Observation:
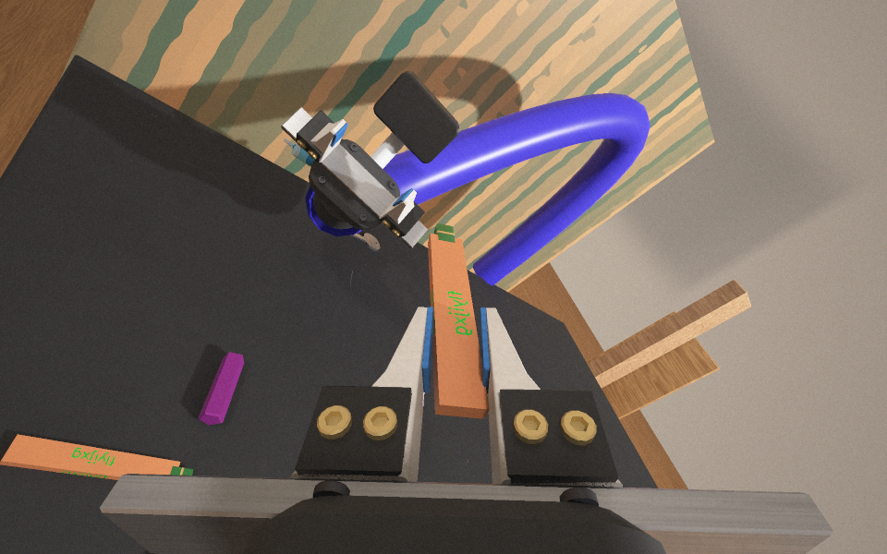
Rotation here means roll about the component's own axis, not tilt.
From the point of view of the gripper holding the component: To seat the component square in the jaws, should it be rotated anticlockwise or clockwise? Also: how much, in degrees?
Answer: 15.7° anticlockwise
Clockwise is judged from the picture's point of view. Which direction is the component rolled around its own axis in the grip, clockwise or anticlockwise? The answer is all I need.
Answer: Clockwise
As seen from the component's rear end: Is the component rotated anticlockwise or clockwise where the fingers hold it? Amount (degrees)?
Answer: 15.7° clockwise
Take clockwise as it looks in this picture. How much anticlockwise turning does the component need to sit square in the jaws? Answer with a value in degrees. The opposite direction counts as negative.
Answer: 15.7
